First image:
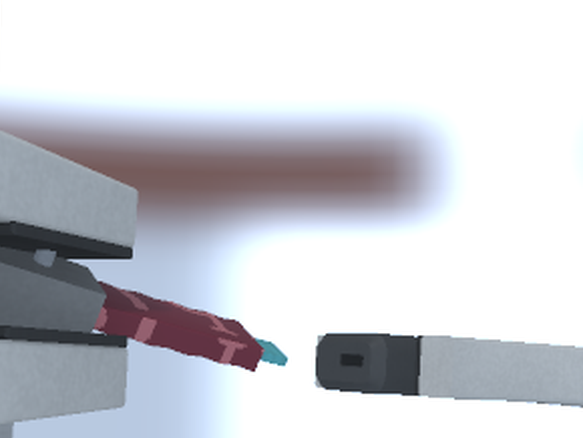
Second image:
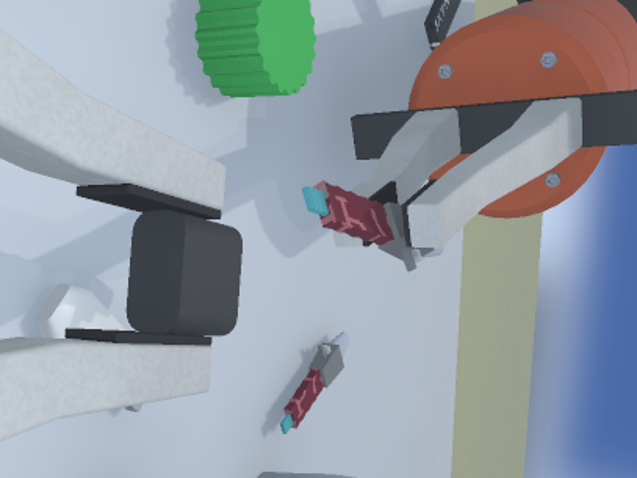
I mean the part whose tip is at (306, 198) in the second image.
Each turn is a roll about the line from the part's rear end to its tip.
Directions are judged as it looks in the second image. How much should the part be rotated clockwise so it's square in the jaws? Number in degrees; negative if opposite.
+25
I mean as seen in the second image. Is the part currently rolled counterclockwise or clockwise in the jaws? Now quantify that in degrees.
Counterclockwise, 25°
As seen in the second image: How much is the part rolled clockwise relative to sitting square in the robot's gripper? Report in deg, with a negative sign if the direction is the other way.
-25
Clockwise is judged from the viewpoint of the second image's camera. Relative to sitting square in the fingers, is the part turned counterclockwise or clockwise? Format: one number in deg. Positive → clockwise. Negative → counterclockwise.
-25
